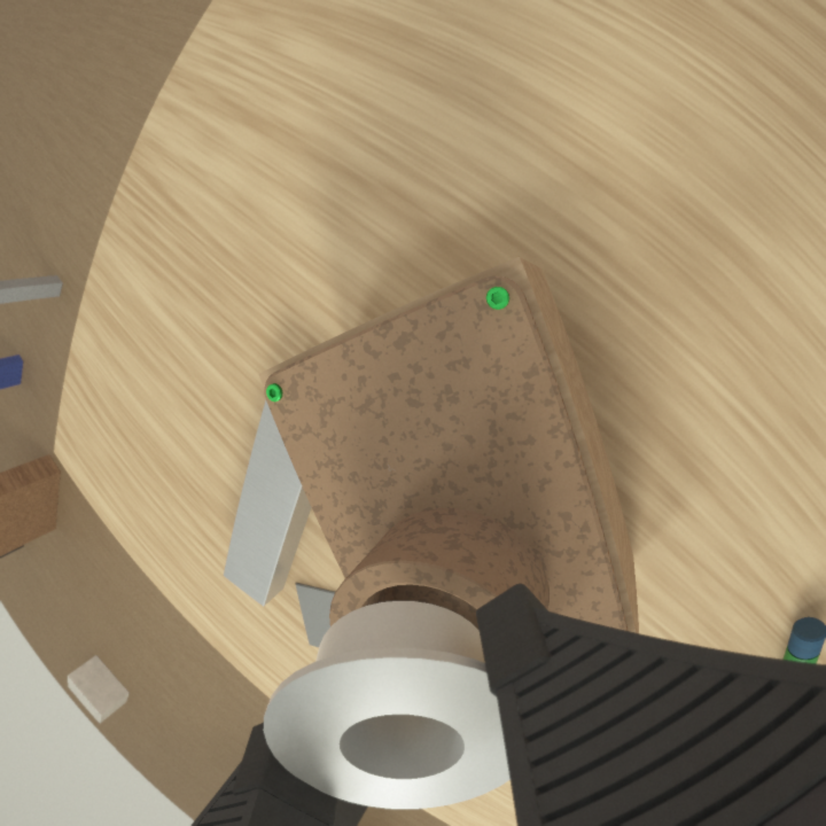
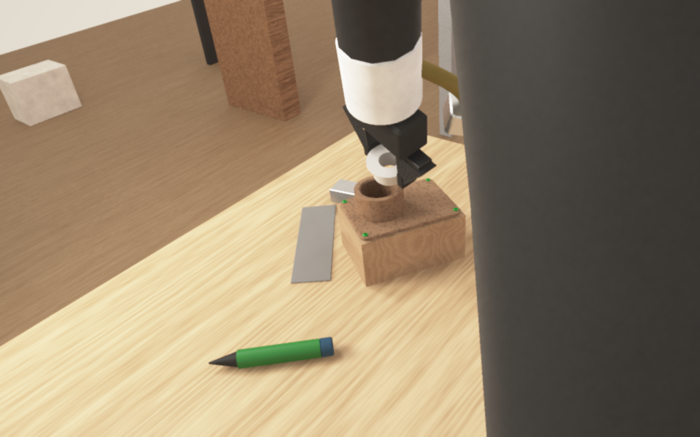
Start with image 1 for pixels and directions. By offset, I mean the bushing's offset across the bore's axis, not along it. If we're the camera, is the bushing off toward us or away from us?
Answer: toward us
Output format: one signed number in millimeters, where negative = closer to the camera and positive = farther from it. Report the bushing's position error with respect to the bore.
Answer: -12.8
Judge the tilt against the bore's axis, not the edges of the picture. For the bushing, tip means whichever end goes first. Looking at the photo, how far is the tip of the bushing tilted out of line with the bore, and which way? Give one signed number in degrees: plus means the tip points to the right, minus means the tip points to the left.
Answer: -19°
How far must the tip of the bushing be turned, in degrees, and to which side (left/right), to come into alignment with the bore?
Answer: 19 degrees, right
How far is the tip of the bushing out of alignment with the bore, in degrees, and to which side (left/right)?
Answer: 19 degrees, left
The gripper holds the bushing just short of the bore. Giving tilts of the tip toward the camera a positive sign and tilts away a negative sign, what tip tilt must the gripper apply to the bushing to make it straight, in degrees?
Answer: +8°
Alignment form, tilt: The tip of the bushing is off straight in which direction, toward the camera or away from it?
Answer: The tip is off straight by 8° away from the camera.
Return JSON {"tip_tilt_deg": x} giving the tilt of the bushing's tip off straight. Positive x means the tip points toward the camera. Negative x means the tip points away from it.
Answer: {"tip_tilt_deg": -8}
